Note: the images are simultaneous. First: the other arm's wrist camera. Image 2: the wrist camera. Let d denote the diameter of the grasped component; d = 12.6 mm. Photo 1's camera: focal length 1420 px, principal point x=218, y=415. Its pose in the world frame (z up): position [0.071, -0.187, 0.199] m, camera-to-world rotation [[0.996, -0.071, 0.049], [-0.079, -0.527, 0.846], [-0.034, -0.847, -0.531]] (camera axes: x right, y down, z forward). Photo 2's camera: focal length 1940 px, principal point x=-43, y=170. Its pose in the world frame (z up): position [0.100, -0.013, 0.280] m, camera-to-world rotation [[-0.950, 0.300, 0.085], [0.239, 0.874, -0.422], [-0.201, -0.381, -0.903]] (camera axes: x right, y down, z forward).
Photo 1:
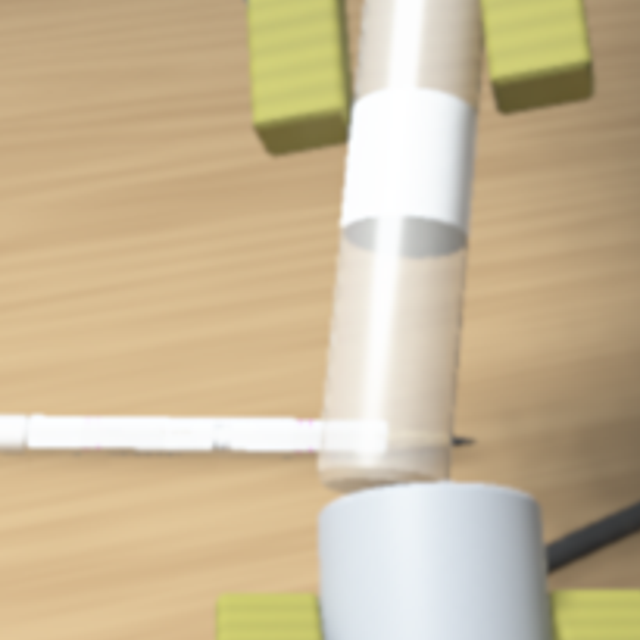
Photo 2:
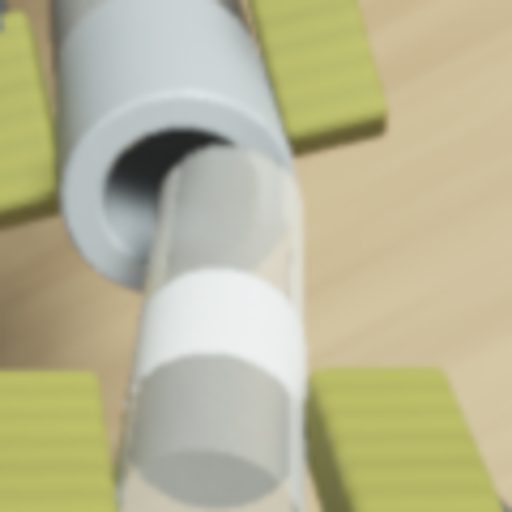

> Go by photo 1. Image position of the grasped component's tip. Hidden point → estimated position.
x=381, y=490
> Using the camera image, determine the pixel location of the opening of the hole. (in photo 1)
x=428, y=511
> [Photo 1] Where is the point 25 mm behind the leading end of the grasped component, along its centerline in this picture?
x=403, y=244
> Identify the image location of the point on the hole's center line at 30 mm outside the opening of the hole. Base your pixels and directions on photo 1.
x=412, y=225
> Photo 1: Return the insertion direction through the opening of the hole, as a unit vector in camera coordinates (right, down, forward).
[0.01, 0.95, -0.31]
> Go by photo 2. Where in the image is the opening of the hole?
x=179, y=199
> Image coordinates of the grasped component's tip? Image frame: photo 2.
x=230, y=208
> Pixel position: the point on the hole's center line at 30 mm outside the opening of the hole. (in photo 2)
x=213, y=384
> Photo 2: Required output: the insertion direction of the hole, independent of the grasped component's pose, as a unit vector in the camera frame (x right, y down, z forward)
[0.02, -0.45, 0.89]
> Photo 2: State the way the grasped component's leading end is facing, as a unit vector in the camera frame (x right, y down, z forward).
[0.16, -0.39, 0.91]
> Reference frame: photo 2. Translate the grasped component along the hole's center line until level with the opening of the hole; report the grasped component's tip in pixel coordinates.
x=227, y=195
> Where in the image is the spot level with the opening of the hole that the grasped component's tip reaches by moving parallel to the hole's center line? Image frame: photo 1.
x=383, y=514
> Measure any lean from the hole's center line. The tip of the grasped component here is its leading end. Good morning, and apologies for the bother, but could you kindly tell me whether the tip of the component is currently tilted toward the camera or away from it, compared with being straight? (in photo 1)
Away
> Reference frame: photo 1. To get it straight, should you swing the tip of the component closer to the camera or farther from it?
closer
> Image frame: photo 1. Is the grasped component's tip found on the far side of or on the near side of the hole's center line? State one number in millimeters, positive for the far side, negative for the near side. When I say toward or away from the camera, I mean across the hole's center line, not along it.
0
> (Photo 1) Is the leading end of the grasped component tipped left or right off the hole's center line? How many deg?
left, 8 deg
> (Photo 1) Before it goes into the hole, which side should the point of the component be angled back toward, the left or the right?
It should be angled back toward the right.
